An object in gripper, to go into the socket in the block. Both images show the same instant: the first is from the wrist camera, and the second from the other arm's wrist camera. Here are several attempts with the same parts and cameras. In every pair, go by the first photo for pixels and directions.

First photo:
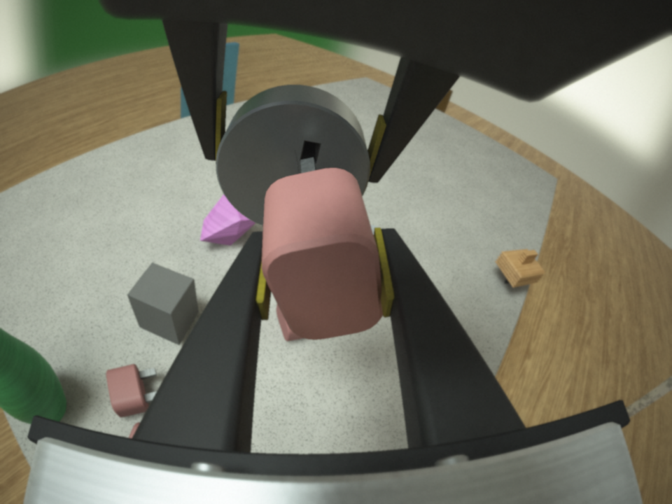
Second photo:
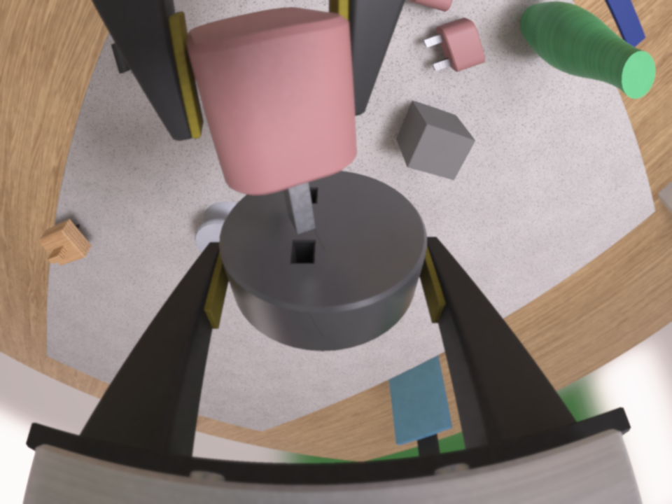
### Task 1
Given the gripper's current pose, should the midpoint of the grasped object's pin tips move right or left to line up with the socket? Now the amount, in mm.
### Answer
left, 4.1 mm
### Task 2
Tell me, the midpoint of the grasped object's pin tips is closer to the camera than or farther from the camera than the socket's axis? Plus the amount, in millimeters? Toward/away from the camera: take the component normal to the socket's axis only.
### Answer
farther, 0.7 mm
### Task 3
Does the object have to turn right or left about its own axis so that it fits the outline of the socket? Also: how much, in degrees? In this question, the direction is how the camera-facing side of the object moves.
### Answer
right, 23°
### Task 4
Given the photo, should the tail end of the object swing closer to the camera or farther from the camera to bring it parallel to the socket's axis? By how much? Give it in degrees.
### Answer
closer, 1°
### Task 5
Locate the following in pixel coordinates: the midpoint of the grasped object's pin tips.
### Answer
(315, 194)
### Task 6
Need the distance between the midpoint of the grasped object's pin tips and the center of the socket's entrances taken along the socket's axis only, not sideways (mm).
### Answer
7.2 mm

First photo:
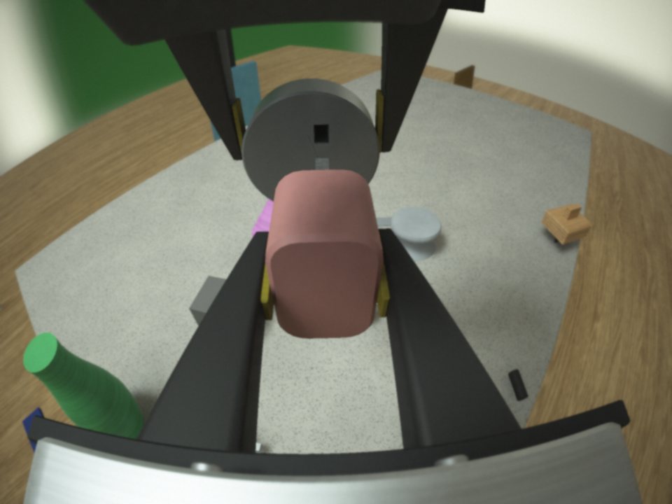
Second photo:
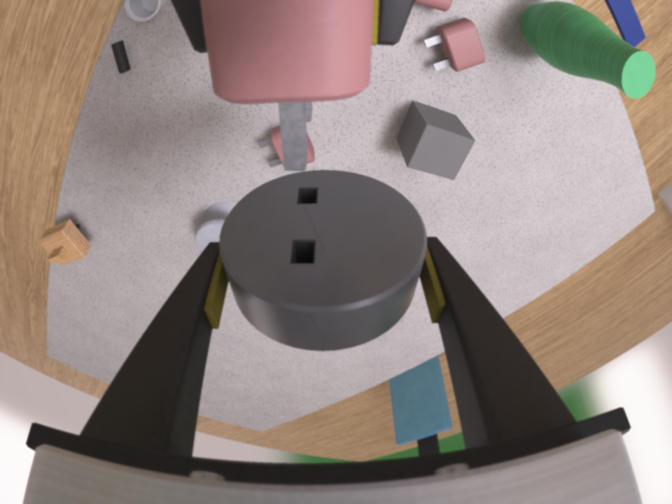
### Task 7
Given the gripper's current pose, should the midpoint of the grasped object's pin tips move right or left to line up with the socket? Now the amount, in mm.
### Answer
0.0 mm
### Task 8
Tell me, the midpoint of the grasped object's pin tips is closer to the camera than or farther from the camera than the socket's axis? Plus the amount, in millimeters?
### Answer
0.0 mm
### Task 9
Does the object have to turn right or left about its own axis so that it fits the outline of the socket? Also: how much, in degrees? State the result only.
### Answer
0°
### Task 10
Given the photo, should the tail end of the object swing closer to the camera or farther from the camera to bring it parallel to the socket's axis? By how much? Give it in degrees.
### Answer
0°
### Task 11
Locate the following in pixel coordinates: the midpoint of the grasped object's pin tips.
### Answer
(322, 195)
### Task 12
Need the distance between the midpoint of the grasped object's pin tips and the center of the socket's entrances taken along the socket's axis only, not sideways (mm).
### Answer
23.5 mm
